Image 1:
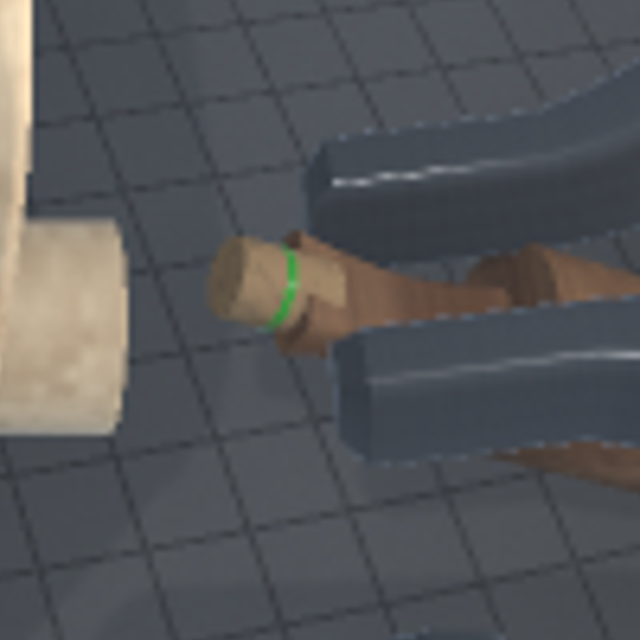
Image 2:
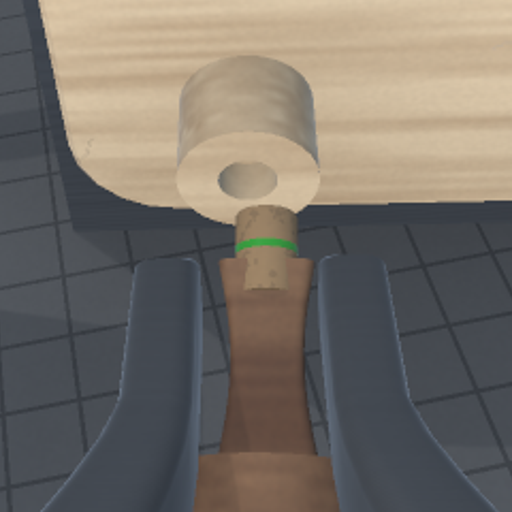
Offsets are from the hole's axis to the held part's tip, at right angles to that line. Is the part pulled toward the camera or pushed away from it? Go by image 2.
pulled
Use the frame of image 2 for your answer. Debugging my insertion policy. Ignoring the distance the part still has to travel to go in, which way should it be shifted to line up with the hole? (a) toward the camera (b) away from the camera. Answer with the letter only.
b
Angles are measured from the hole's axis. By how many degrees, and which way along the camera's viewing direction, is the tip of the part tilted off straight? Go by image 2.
18° toward the camera
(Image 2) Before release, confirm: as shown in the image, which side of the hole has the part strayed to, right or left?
Right
